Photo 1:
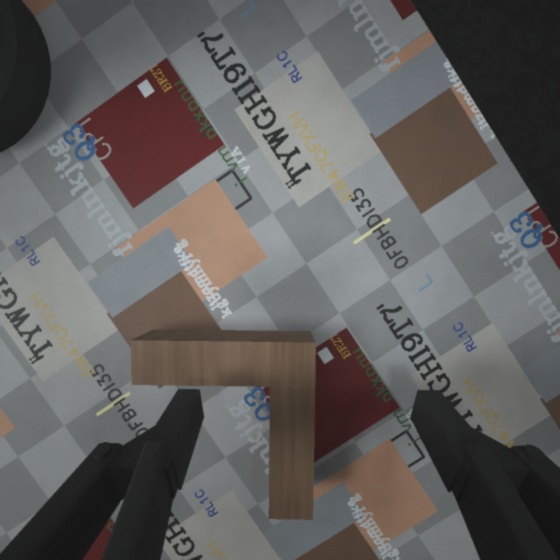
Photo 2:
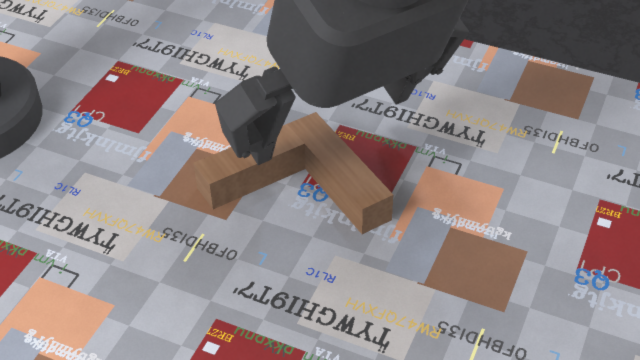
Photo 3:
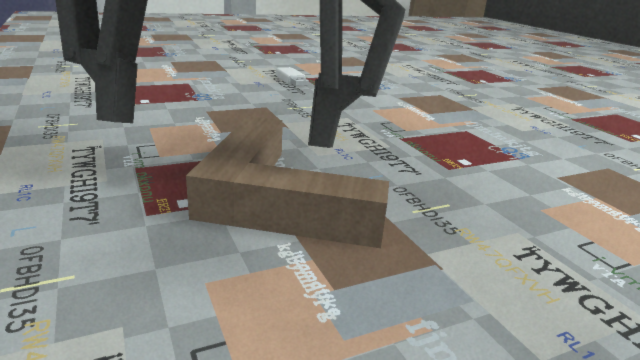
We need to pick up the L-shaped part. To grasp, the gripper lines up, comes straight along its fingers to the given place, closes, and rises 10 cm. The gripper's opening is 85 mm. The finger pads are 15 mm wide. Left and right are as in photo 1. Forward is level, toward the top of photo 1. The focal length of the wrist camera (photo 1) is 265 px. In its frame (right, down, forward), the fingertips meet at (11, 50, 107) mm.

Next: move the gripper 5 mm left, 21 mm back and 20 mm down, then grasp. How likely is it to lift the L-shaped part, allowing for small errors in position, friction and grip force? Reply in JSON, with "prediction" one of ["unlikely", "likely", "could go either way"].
{"prediction": "likely"}
